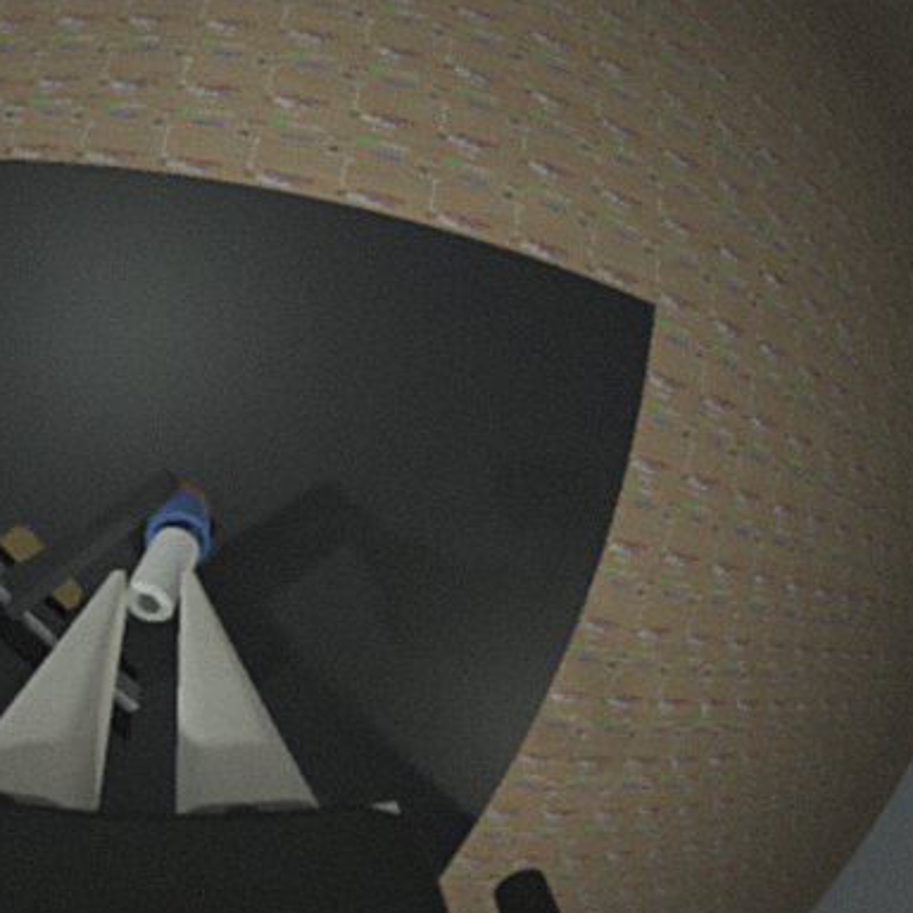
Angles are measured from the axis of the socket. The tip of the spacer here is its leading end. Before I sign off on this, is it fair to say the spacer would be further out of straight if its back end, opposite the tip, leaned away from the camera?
Yes
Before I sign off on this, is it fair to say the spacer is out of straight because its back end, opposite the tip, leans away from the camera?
Yes
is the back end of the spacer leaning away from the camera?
yes
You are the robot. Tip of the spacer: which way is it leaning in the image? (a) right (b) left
a
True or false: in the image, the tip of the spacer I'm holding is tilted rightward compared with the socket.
True
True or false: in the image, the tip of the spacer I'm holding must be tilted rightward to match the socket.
False
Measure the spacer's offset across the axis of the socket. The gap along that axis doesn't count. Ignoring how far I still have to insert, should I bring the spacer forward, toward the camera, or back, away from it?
I should bring it back.
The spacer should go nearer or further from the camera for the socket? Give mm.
Further, 3.7 mm.
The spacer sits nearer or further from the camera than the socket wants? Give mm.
Nearer, 3.7 mm.
